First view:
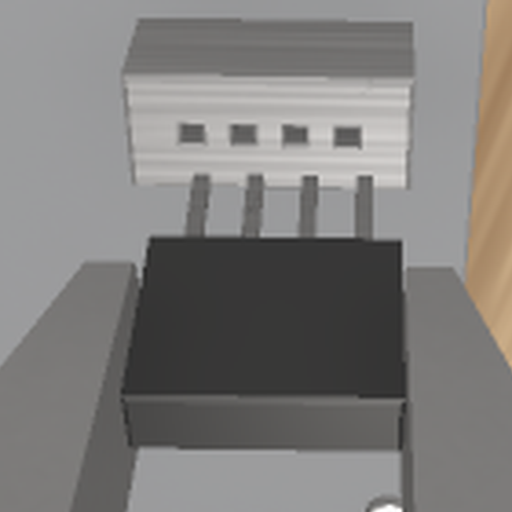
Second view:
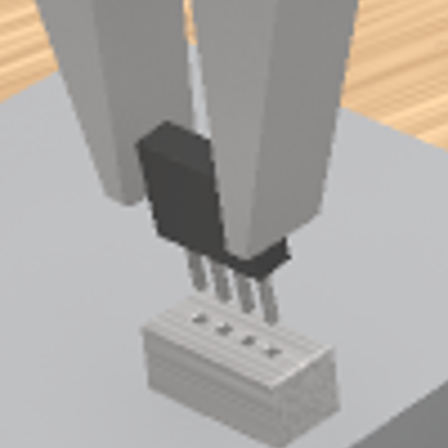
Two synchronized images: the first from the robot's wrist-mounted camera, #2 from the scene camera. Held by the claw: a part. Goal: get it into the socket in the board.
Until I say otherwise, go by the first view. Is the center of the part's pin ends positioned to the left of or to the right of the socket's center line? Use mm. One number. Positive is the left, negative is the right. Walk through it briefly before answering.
Tip at (283, 180), socket at (269, 136)
Gap along the axis ≈ 4.5 mm
Pushed straight in, it lands at (286, 143)
Its miss has a component of 17.8 px to the right
Scale that way ≈ 14.82 px/mm
Offset = 17.8 / 14.82 = 1.2 mm
Final answer: -1.2
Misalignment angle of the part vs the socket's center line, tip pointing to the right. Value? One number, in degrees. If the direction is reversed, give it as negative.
-1
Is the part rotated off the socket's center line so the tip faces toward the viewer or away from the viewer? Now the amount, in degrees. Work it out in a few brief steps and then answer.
Tip at (283, 180)
20 mm back along its center line: (264, 426)
If it were straight, that would be at (261, 397)
The difference has a component of 30.6 px away from the viewer
At about 13.6 px/mm, that's 30.6 / 13.6 = 2.2 mm
Its back end leans asin(2.2 / 20) = 6° that way, so its tip points toward the viewer
Final answer: Toward, 6 degrees
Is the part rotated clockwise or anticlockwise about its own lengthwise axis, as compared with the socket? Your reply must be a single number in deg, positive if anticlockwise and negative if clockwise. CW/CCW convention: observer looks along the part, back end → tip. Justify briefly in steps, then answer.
Across its tip, its midline runs from (194, 179) to (372, 181)
Matched to the socket, that would run from (194, 179) to (372, 181)
So it's rolled about 0°
Final answer: 0
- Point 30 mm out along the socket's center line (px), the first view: (230, 469)
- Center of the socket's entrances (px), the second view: (236, 334)
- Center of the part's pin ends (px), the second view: (236, 304)
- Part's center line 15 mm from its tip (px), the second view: (210, 191)
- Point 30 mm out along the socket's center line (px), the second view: (207, 89)
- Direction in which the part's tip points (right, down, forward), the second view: [0.07, 0.83, 0.55]
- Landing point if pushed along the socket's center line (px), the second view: (240, 339)
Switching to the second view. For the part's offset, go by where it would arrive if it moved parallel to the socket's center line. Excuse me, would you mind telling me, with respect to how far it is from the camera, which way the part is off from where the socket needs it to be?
Too near the camera
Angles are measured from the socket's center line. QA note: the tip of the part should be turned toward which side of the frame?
Left
